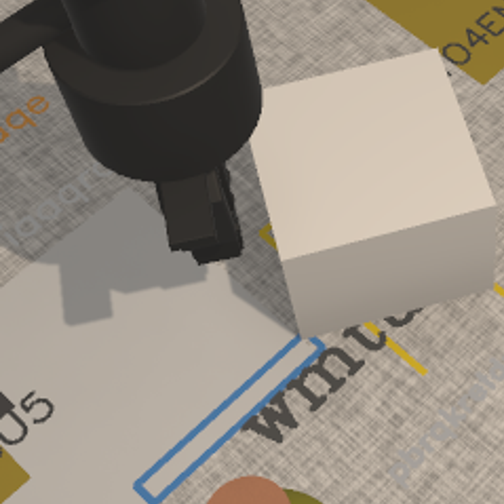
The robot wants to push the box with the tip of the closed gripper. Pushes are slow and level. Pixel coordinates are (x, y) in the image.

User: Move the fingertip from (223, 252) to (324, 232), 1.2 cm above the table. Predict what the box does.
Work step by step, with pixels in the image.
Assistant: In the image, it goes mostly right.
The center of mass is at (369, 194). Projected to the push's height, it's at (373, 223).
The push's line passes through the center of mass.
Pushing right, through the center of mass, slides it with almost no turn.
Answer: It slides along with almost no turn.
